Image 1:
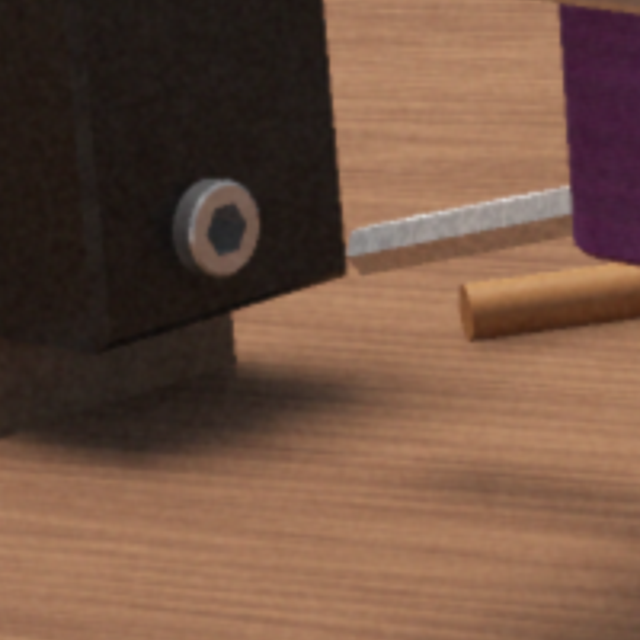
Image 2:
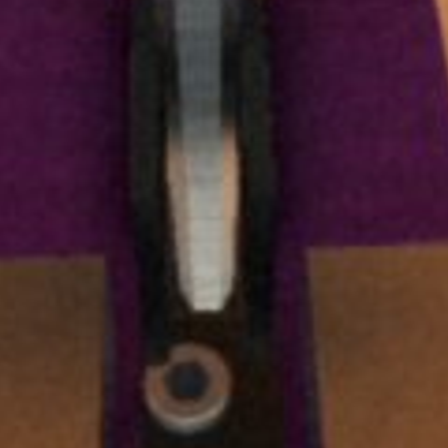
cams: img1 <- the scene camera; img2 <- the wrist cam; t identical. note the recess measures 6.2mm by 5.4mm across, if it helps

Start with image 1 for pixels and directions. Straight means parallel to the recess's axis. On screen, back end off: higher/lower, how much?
Higher, 12.8°
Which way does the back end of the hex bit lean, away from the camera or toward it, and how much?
Toward the camera, 4.4 degrees.
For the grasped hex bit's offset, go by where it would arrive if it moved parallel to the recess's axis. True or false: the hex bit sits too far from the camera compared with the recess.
False
